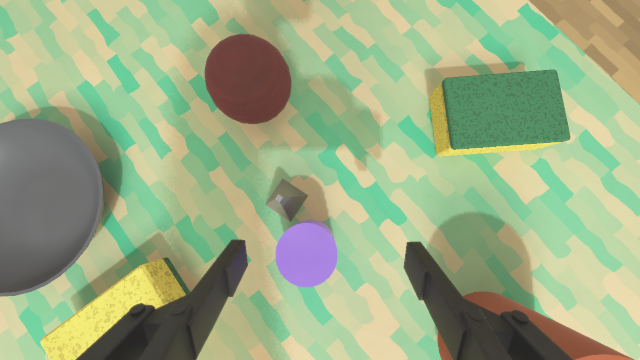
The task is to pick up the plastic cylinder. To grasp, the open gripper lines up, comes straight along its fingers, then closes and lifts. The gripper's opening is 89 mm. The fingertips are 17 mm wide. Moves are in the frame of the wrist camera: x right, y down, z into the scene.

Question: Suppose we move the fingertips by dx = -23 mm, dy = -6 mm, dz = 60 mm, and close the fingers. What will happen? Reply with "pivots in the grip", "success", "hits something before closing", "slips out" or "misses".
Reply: success
